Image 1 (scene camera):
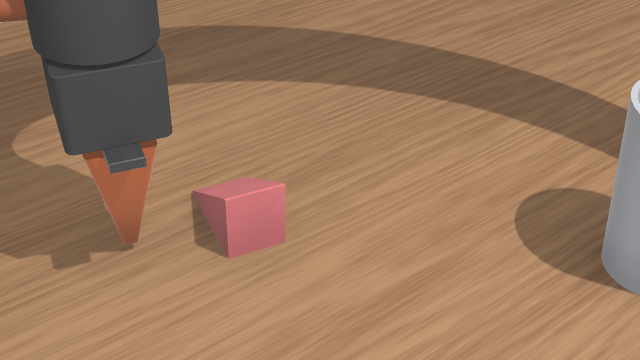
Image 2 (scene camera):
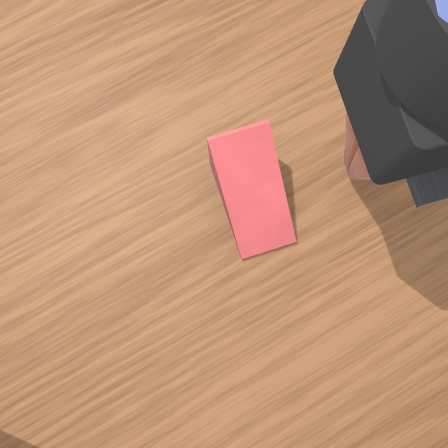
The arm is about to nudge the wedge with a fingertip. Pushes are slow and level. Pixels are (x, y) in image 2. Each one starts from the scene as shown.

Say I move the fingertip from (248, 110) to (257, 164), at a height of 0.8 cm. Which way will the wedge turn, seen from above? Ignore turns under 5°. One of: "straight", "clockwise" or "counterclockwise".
clockwise

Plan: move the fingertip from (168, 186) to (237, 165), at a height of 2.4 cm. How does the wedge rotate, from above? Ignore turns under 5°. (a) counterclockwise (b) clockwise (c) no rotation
b

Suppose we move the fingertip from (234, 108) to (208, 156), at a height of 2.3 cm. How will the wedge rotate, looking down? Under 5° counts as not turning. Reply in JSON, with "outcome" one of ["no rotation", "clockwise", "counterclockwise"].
{"outcome": "counterclockwise"}

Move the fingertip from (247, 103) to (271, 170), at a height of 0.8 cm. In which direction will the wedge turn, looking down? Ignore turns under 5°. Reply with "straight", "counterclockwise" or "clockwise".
clockwise

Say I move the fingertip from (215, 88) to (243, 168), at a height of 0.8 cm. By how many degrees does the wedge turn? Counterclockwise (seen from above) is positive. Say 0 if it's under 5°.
0

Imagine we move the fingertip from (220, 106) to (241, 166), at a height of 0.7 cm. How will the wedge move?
It slides along with almost no turn.

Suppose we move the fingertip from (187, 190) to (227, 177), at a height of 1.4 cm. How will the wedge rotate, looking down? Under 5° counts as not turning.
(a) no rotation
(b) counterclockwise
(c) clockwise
c

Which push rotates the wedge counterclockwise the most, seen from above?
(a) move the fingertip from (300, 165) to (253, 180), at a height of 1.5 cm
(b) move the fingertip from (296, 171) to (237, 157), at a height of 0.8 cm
(b)
